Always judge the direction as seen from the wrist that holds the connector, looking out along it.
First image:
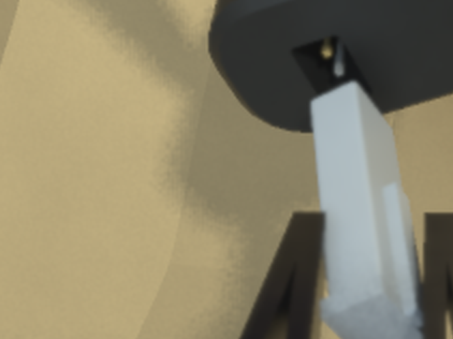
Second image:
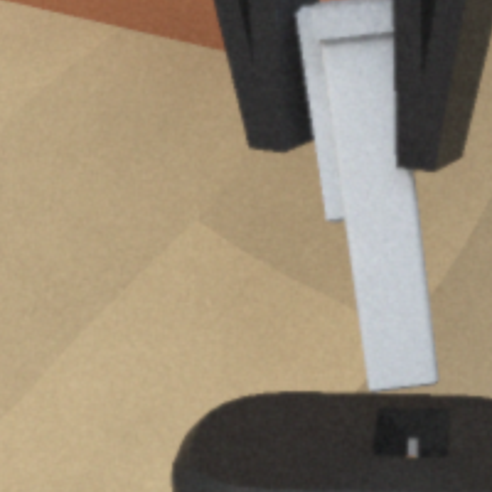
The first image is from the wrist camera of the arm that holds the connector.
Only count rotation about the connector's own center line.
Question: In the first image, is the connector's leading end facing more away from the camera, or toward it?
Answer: Away
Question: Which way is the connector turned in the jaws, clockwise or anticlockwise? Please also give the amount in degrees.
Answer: Anticlockwise, 27°
